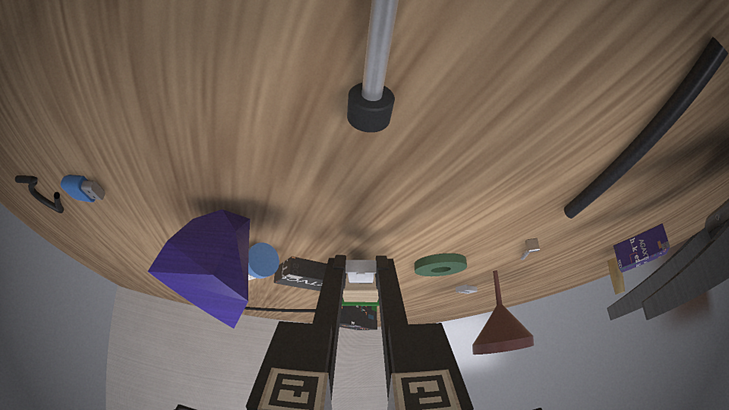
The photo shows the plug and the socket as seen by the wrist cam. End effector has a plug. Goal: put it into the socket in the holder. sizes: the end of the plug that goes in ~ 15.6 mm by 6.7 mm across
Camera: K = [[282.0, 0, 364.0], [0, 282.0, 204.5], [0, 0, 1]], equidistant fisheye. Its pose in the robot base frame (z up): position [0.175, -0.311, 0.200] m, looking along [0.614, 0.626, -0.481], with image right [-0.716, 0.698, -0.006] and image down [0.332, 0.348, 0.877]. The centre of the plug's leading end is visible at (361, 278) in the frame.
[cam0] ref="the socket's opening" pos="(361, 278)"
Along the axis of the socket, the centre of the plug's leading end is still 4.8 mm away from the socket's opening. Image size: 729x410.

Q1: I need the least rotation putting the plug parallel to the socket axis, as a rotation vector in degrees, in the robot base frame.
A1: [0, 0, 0]
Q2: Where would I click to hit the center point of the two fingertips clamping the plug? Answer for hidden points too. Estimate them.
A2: (360, 265)
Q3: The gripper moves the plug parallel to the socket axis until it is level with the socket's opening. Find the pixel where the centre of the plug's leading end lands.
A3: (361, 279)
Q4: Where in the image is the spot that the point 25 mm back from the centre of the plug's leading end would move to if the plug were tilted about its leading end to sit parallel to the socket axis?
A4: (361, 267)
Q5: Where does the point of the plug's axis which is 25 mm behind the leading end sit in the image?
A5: (360, 267)
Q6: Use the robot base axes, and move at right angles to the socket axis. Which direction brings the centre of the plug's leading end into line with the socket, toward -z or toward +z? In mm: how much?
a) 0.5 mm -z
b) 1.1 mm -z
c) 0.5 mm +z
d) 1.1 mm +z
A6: b
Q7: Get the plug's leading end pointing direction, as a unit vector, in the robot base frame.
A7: [0.70, 0.71, -0.01]
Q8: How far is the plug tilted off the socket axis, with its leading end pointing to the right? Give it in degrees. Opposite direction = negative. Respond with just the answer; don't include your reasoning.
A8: 0.4
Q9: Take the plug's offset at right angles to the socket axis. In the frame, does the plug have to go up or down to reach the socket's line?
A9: It has to go up in the frame.
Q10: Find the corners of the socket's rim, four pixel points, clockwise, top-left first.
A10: (349, 272), (373, 272), (373, 283), (348, 283)
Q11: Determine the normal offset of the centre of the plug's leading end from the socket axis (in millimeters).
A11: 1.2 mm
